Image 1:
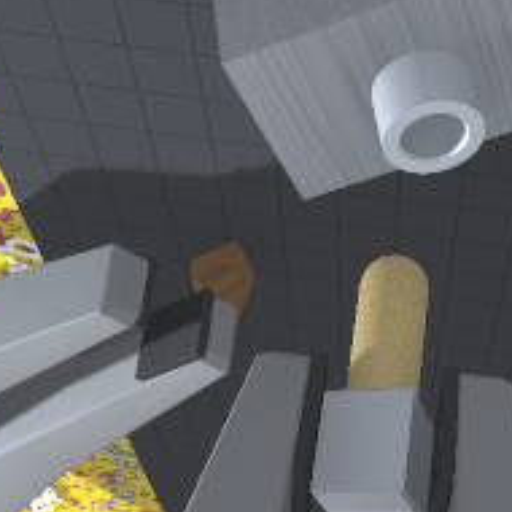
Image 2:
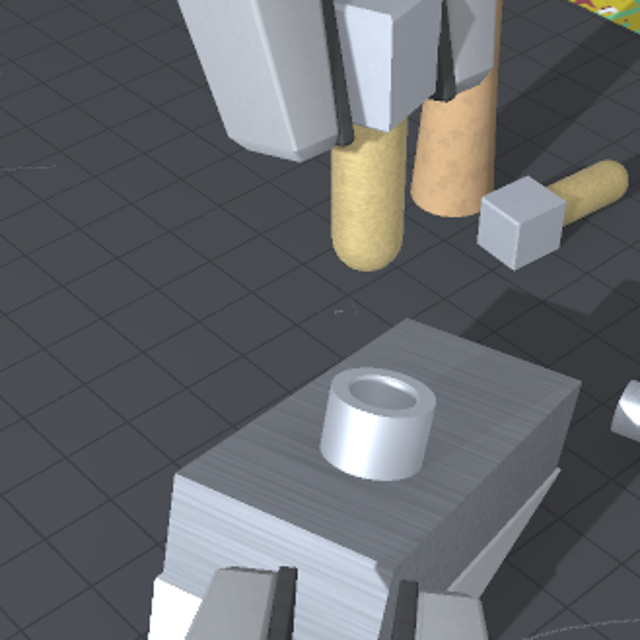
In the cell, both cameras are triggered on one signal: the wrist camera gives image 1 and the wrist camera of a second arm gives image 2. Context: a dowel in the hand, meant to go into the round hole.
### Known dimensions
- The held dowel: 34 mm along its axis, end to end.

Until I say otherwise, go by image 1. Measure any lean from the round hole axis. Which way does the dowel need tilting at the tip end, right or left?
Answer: Left

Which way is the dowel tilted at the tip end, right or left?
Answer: Right

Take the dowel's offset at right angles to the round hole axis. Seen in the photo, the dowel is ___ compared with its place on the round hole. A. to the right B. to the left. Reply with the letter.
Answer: B

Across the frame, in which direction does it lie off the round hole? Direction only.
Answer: left
